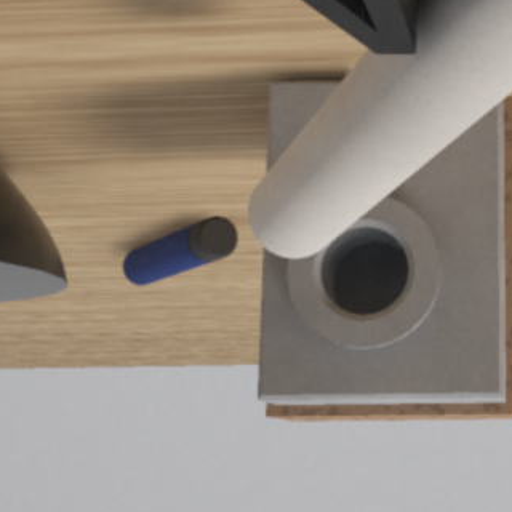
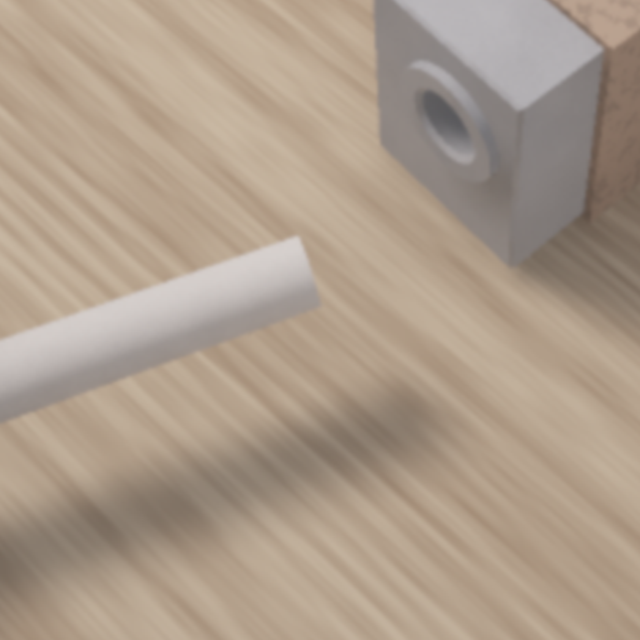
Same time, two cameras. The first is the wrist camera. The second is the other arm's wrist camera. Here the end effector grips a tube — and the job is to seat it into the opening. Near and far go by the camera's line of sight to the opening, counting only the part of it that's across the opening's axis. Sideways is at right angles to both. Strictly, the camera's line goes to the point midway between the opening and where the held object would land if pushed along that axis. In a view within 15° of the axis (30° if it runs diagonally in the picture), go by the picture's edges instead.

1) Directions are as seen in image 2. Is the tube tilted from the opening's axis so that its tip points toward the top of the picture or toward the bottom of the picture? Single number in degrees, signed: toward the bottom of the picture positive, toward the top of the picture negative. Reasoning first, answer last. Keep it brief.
Tip at (309, 271)
50 mm back along its center line: (51, 363)
If it were straight, that would be at (89, 435)
The difference has a component of 80.4 px toward the top of the picture
At about 5.42 px/mm, that's 80.4 / 5.42 = 14.8 mm
Its tail end leans asin(14.8 / 50) = 17° that way, so its tip points toward the bottom of the picture
Answer: +17
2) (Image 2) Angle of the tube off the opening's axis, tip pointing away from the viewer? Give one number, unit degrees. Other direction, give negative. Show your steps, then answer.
If it were straight, the tube would be seen about 74° from end-on
It's seen about 87° from end-on
Its tail end leans 87 - 74 = 13° away from the viewer, so its tip points toward the viewer
Answer: -13
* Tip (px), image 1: (293, 212)
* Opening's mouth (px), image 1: (363, 269)
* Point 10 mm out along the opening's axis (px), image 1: (357, 262)
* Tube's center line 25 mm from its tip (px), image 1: (330, 175)
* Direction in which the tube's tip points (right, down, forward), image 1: [-0.36, 0.30, 0.89]
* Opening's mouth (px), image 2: (443, 125)
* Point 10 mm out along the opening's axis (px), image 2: (407, 152)
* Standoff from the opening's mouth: 41.0 mm
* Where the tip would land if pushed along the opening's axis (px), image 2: (465, 155)
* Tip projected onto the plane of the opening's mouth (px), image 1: (328, 250)
